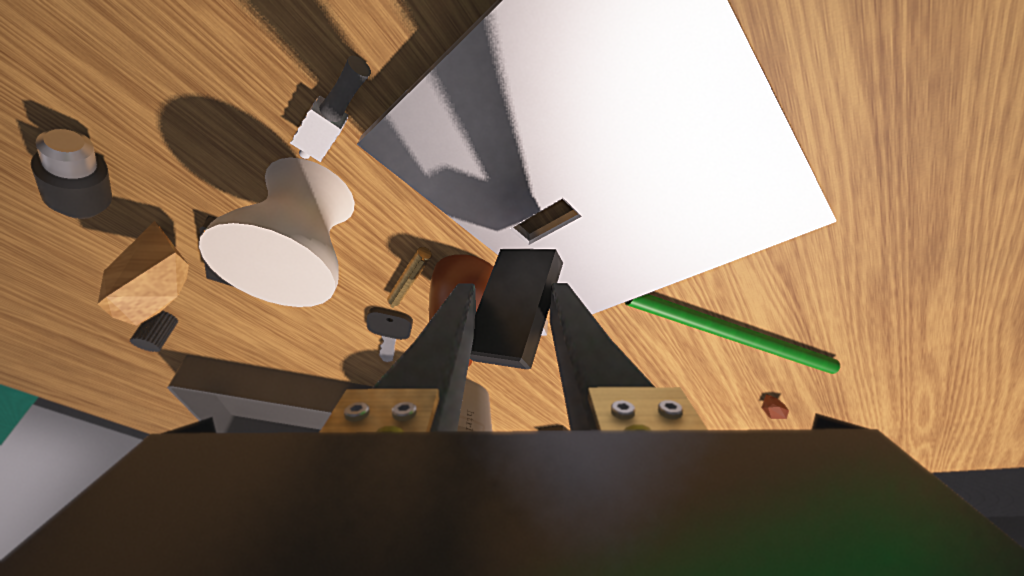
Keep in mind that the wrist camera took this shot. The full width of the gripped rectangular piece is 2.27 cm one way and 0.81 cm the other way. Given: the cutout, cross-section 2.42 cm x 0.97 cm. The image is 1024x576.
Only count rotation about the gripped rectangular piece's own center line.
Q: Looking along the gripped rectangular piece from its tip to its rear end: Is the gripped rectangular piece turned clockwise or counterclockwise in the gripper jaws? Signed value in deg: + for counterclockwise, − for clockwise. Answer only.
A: -24.3
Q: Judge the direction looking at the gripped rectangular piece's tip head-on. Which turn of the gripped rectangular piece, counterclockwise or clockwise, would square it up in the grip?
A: counterclockwise
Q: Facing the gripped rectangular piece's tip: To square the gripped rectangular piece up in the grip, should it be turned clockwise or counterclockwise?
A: counterclockwise
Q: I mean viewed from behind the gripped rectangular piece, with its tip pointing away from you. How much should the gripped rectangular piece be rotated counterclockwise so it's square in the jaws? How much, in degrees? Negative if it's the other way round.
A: -24.3
